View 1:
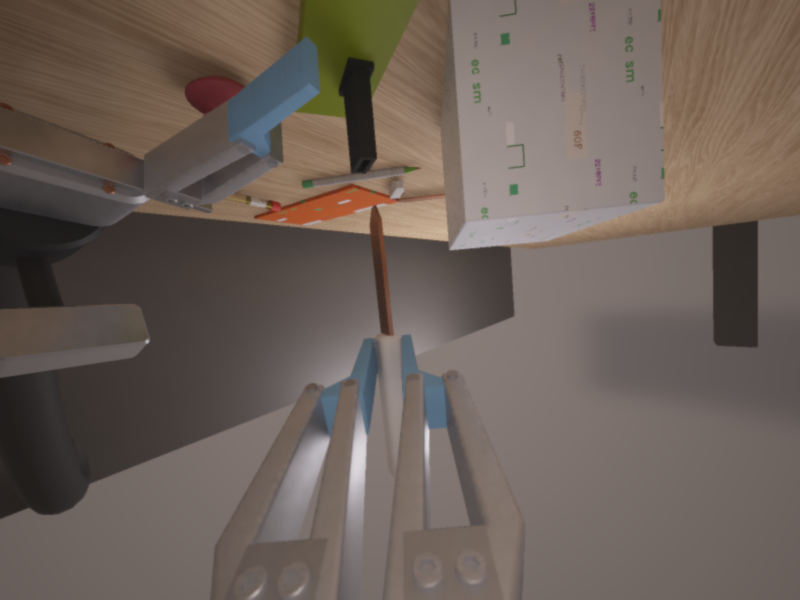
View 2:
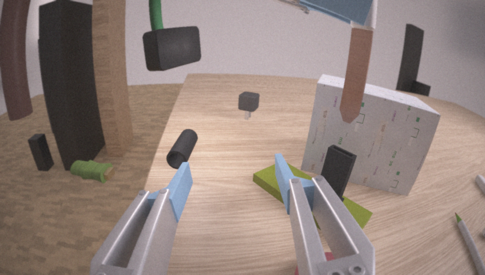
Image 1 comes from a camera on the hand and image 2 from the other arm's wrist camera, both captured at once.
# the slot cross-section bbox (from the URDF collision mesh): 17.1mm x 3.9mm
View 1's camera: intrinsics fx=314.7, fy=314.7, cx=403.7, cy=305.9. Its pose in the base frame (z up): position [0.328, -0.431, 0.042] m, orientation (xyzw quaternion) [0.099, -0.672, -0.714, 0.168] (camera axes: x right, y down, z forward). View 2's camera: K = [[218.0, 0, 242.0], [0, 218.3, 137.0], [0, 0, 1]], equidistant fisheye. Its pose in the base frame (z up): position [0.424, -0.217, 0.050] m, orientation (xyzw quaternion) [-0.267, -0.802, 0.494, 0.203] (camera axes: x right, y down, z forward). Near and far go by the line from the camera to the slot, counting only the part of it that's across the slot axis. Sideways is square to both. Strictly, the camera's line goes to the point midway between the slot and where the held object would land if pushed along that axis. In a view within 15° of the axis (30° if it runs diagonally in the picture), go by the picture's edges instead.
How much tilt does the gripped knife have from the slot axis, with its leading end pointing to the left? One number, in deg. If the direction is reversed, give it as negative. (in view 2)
-0.3

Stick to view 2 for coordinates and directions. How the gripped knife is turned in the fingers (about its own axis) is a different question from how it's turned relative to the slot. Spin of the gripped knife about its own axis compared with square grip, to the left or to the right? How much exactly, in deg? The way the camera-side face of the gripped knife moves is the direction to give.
22.3° left

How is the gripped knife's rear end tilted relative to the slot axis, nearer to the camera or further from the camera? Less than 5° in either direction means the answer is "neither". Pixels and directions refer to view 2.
neither

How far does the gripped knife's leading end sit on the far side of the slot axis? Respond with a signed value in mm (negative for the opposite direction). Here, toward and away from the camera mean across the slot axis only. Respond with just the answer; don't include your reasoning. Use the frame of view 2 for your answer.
3.5

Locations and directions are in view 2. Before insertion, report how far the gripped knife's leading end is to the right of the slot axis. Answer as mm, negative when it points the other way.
-2.7
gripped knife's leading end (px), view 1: (373, 206)
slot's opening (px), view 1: (363, 166)
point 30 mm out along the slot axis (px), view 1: (368, 224)
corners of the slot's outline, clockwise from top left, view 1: (363, 159), (371, 160), (362, 172), (355, 171)
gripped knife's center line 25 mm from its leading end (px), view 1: (378, 255)
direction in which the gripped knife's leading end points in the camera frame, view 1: [-0.10, -0.99, -0.07]
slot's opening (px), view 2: (342, 151)
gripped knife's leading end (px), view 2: (346, 122)
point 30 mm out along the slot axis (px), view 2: (352, 113)
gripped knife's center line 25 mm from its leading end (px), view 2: (353, 88)
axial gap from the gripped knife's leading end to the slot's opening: 21.4 mm
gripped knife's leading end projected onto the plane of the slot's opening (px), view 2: (339, 148)
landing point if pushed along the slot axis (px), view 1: (369, 163)
